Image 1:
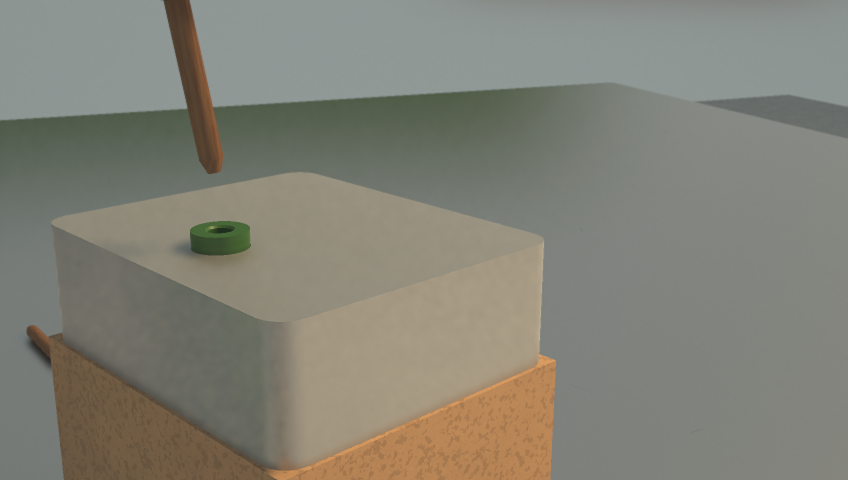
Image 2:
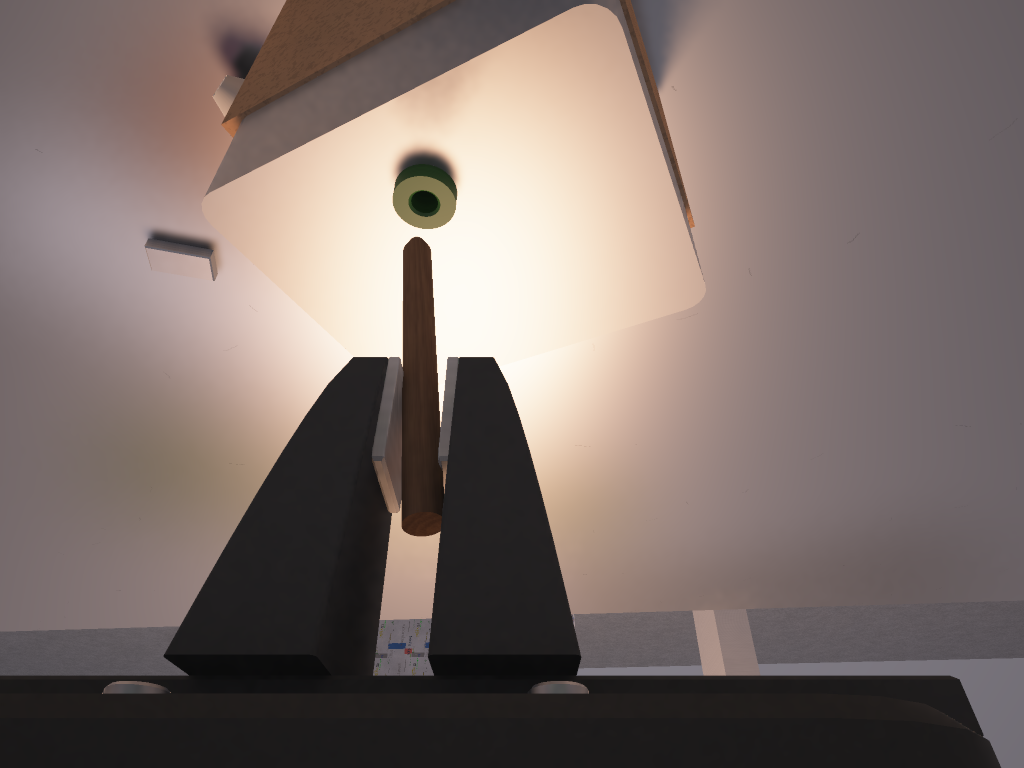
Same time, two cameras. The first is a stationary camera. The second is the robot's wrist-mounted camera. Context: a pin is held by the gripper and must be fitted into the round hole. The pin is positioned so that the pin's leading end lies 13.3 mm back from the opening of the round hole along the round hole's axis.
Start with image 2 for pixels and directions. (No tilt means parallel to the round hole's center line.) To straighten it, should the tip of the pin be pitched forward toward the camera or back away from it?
The tip should be pitched forward toward the camera.
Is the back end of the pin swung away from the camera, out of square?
No
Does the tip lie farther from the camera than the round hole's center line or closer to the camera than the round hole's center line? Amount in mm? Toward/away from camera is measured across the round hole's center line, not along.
Closer, 0.5 mm
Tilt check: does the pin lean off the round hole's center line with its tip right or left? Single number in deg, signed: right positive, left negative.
-5
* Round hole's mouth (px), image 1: [220, 229]
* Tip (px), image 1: [214, 172]
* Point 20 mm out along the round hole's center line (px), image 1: [215, 142]
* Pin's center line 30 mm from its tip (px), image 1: [184, 38]
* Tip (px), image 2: [417, 243]
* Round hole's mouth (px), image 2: [424, 203]
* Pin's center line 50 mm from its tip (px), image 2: [421, 431]
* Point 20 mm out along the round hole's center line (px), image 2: [415, 268]
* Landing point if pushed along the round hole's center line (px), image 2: [423, 201]
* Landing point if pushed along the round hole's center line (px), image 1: [217, 229]
